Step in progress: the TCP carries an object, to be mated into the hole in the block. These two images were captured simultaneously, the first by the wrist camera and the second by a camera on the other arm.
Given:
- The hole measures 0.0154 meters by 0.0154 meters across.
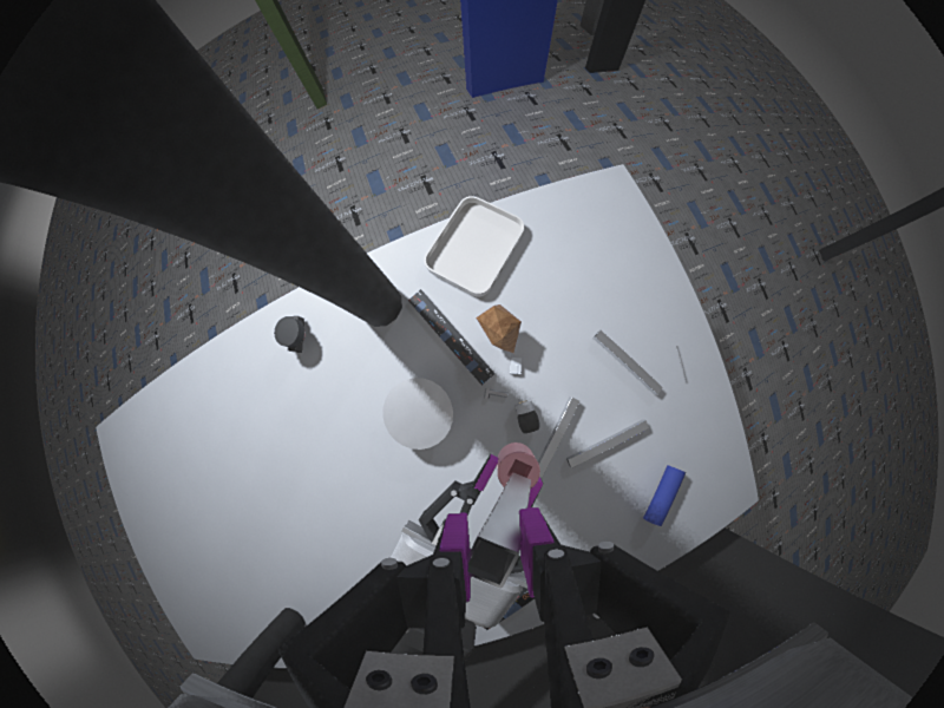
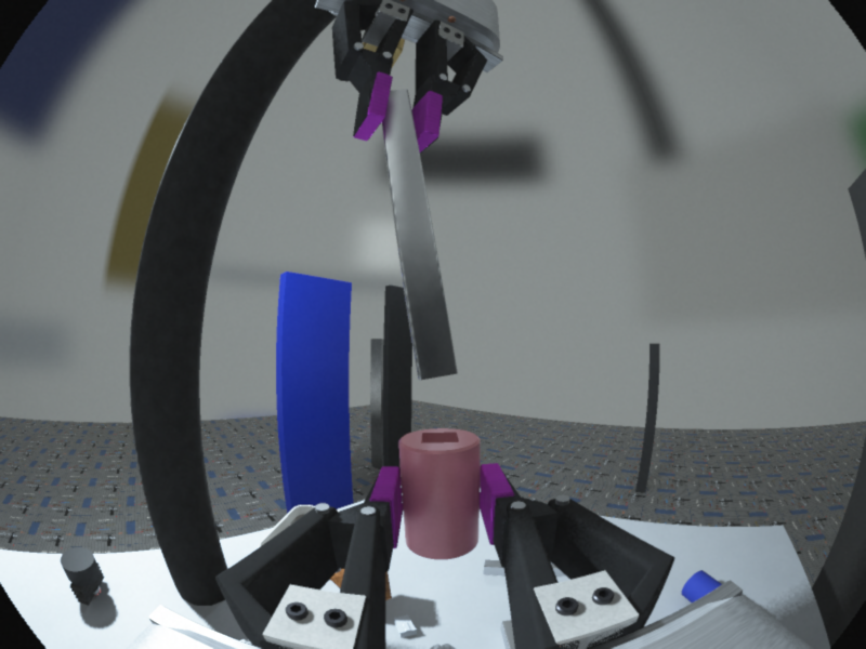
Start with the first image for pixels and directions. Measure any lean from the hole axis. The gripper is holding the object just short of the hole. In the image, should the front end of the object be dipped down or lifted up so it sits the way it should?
up

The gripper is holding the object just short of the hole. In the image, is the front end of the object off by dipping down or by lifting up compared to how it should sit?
down

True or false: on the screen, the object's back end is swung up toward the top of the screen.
True

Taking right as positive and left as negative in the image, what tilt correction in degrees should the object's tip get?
-6.9°

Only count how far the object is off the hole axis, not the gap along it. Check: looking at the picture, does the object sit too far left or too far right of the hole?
Too far left

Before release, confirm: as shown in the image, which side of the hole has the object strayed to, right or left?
Left

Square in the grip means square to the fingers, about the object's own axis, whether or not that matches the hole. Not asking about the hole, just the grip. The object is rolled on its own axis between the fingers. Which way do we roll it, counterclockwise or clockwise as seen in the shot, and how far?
Counterclockwise, 26.1°

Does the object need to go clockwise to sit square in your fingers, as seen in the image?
No

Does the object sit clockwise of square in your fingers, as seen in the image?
Yes

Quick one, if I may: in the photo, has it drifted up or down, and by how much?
Down, 4.5 mm

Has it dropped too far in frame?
Yes
